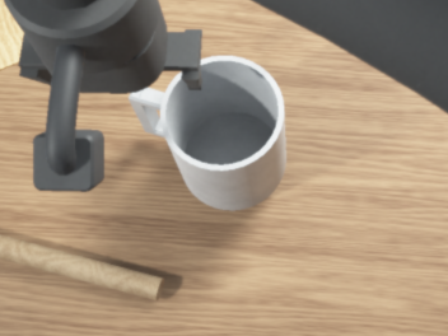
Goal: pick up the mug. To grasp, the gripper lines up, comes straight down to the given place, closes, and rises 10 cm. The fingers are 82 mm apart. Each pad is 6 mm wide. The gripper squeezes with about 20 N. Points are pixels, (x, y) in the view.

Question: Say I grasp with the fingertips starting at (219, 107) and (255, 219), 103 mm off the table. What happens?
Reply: The fingers miss it, and close on air.
